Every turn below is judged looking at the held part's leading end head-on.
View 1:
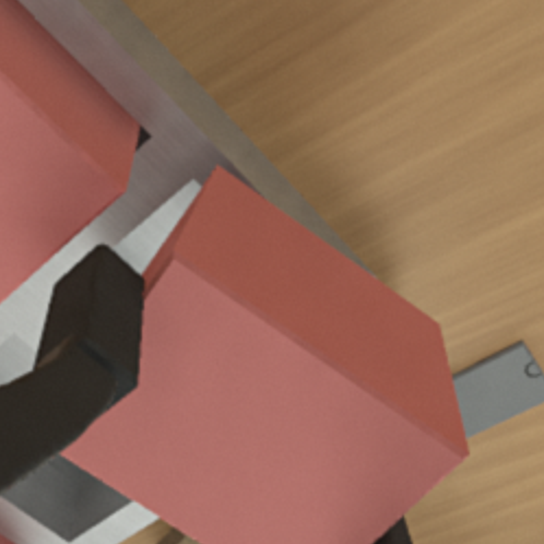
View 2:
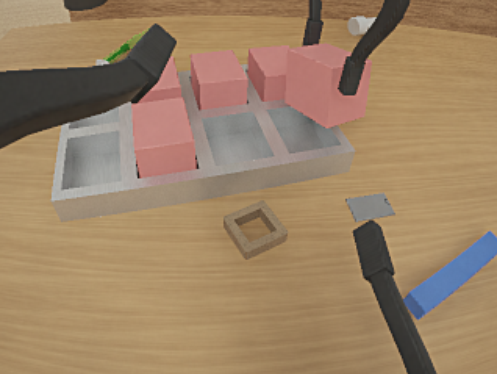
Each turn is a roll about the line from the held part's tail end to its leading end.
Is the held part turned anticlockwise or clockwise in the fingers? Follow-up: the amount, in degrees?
clockwise, 14.1°
